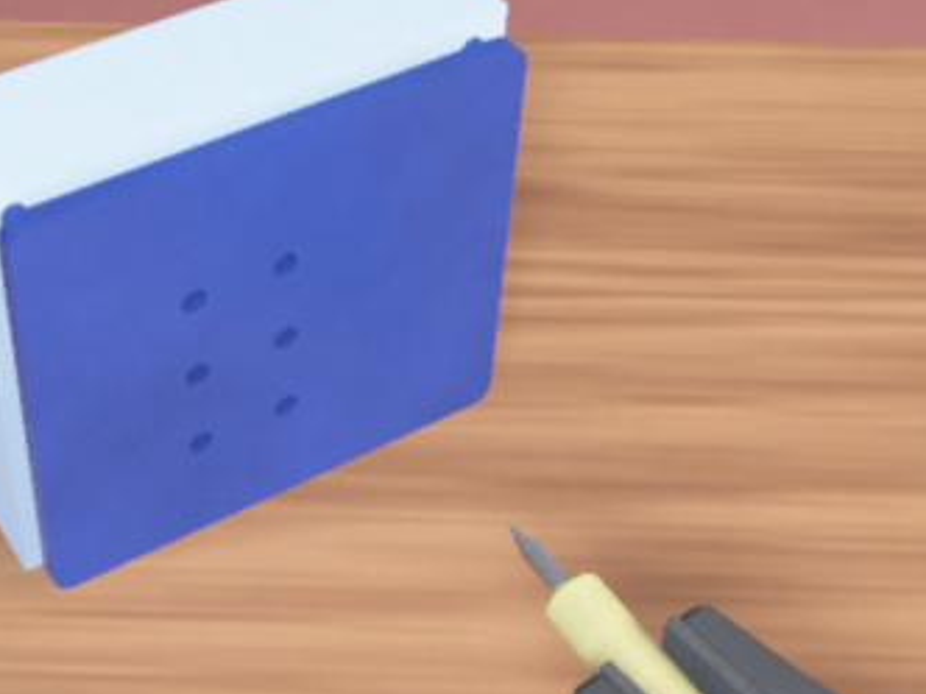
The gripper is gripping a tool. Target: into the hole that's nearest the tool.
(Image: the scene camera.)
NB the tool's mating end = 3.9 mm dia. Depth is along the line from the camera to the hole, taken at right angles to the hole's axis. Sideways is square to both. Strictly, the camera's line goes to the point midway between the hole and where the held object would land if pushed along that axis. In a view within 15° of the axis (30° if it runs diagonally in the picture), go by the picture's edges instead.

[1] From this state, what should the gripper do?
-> Move the tool 0.6 mm towards the camera. Then guide it straight in.
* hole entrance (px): [285, 265]
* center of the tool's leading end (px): [510, 527]
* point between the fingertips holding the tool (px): [630, 671]
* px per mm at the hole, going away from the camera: 3.4
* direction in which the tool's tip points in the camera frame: [-0.52, -0.59, 0.62]
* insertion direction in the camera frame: [-0.52, -0.59, 0.62]
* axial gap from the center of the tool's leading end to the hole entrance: 72.4 mm
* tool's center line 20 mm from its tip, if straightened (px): [585, 613]
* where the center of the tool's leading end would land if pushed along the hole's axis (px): [285, 267]
